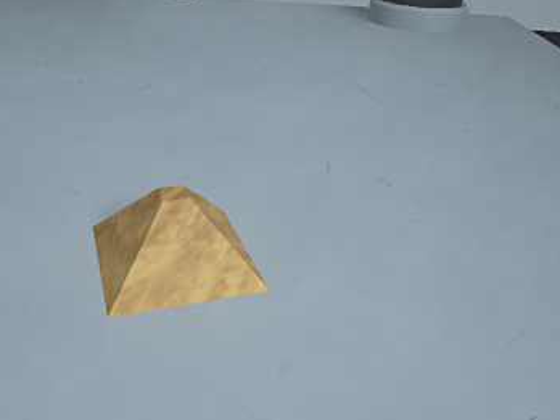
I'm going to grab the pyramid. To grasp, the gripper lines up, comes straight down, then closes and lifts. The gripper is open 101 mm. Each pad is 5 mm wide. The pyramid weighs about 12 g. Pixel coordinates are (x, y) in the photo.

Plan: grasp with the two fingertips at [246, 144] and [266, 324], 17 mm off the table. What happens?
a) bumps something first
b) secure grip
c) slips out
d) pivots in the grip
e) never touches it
e
